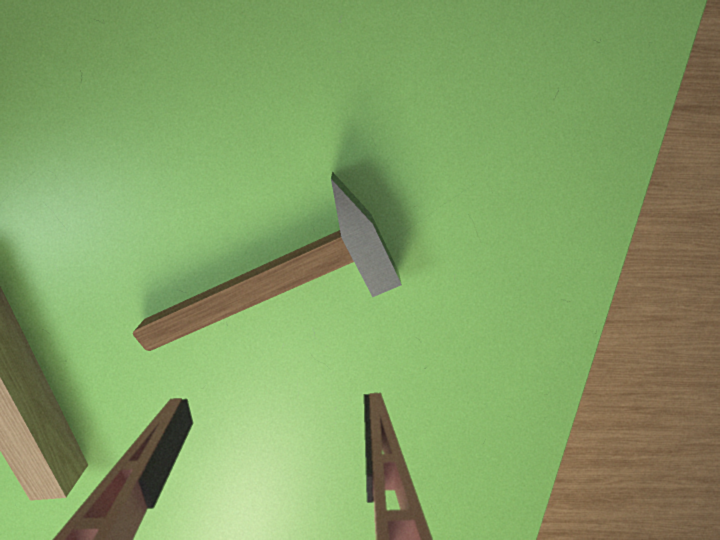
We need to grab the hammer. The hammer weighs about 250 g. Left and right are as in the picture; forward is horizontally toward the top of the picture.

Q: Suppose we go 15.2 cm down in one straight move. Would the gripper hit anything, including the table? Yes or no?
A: Yes
